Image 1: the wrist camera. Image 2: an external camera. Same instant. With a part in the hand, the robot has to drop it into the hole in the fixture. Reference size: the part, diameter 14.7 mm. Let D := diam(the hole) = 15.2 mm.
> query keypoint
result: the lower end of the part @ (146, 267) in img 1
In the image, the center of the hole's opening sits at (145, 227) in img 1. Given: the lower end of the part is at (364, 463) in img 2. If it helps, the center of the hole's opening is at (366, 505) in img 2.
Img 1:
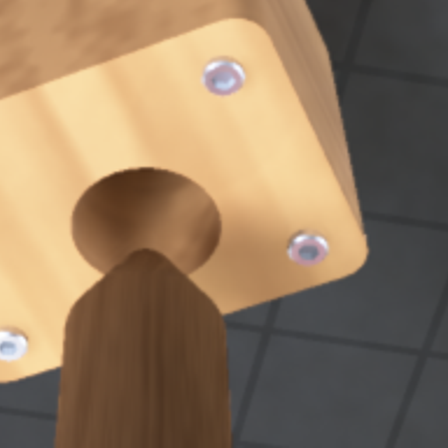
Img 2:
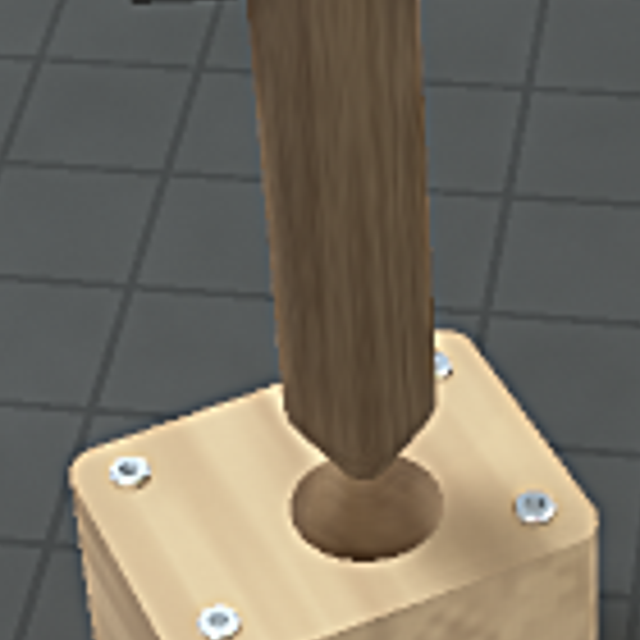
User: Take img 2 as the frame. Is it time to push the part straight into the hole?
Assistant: Yes. It's lined up and straight, so push it straight in.
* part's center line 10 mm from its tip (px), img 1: (144, 343)
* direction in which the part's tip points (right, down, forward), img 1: [0.03, -0.46, 0.89]
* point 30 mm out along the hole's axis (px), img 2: (353, 277)
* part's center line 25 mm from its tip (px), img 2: (351, 270)
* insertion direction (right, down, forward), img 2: [0.07, 0.75, 0.66]
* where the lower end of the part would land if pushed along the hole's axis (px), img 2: (367, 505)
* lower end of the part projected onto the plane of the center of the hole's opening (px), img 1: (146, 227)
